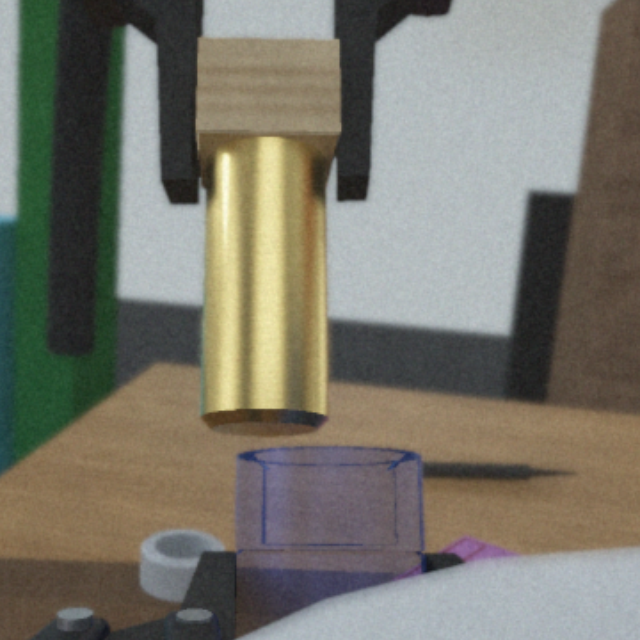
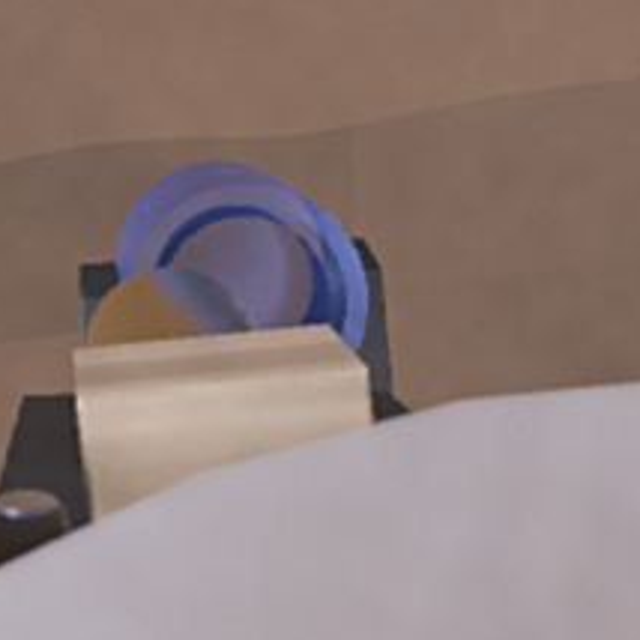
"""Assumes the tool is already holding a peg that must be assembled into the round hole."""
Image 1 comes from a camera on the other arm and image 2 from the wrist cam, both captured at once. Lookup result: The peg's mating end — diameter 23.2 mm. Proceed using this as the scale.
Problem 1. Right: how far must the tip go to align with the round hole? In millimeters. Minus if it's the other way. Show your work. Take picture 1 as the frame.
Tip at (264, 430), round hole at (328, 456)
Gap along the axis ≈ 4.2 mm
Pushed straight in, it lands at (264, 453)
Its miss has a component of 63.9 px left
Scale that way ≈ 5.56 px/mm
Offset = 63.9 / 5.56 = 11.5 mm
Answer: 11.5
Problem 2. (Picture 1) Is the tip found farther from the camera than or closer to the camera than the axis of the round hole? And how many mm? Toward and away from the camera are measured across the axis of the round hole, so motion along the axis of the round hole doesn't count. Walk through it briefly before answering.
Picture 1: tip at (264, 430), round hole at (328, 456)
Picture 2: tip at (168, 348), round hole at (247, 303)
Let g be the gap along the axis, d the offset away from picture 1's camera, and s the offset to the right in picture 1
s ≈ -11.5 mm
In picture 1 it looks 4.8 mm out along the axis: 0.99 g - 0.11 d = 4.8
In picture 2 it looks -1.0 mm out along the axis: 0.23 g - 0.81 d + 0.54 s = -1.0
Solving: g = 4.3 mm, d = -5.2 mm
Answer: Closer, 5.2 mm
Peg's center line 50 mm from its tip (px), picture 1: (266, 171)
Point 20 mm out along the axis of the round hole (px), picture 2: (269, 333)
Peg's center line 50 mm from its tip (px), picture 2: (209, 457)
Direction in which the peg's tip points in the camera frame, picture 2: [0.01, -0.04, 1.00]
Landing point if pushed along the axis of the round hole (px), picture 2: (166, 341)
